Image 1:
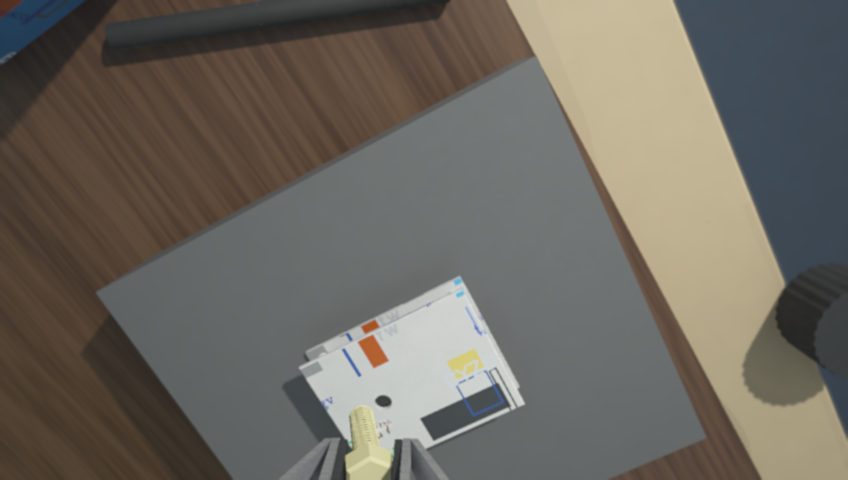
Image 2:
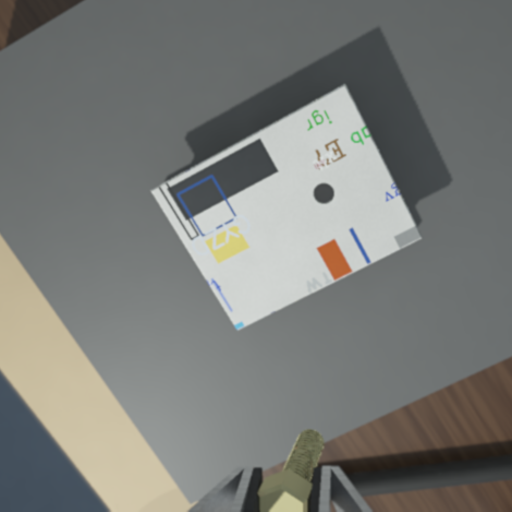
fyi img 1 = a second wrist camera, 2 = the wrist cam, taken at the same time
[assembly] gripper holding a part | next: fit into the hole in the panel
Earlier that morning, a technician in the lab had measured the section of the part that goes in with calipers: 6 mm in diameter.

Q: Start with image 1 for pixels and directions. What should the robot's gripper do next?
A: Swing the part's tail end 11° left, pivoting on its tip. Shift the part 5.7 mm right and 40.9 mm away from the camera. Then slide it straight in.
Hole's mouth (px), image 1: (383,402)
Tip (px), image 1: (361,415)
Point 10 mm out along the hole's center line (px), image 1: (381,418)
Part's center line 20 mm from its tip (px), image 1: (369,472)
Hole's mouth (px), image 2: (323,193)
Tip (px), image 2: (311,440)
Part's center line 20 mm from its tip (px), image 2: (285,501)
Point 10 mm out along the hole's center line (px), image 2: (322,199)
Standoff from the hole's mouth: 70.4 mm
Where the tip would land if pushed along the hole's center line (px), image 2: (322,316)
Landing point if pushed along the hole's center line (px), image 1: (382,302)
